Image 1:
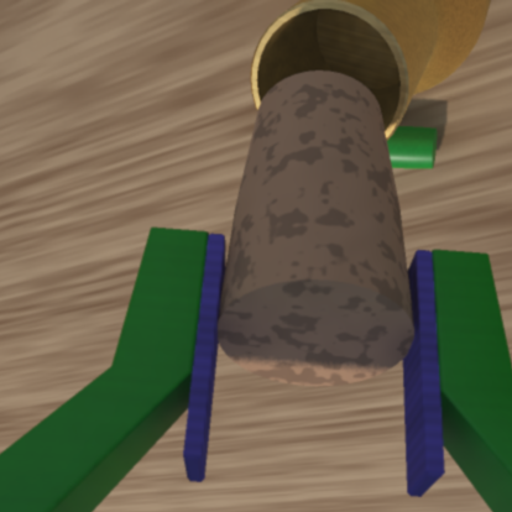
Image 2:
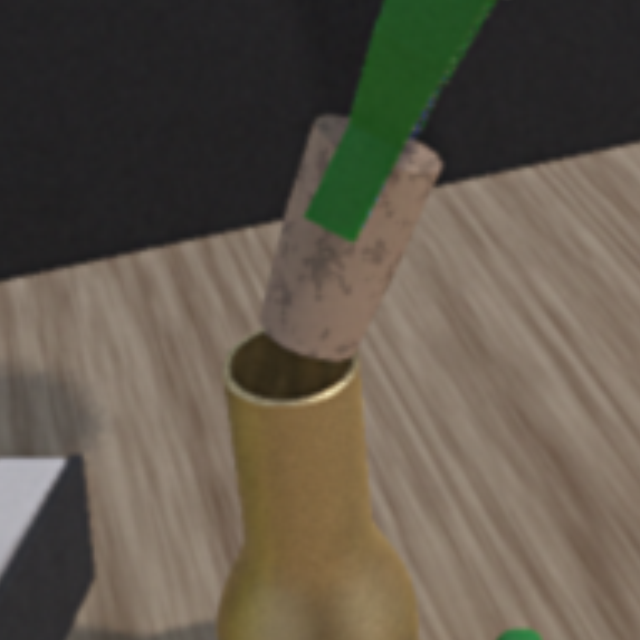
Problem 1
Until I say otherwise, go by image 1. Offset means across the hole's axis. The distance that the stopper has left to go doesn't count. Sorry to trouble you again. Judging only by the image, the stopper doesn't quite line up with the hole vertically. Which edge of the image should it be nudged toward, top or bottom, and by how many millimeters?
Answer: Top, 4 mm
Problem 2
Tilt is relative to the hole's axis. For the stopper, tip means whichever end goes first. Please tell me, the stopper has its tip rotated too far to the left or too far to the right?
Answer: Too far to the left.
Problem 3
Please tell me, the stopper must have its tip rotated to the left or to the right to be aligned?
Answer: To the right.
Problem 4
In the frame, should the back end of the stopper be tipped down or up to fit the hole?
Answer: up
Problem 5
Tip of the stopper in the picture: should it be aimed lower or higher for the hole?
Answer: lower
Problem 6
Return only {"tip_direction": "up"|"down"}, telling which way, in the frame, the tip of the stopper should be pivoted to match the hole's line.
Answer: {"tip_direction": "down"}
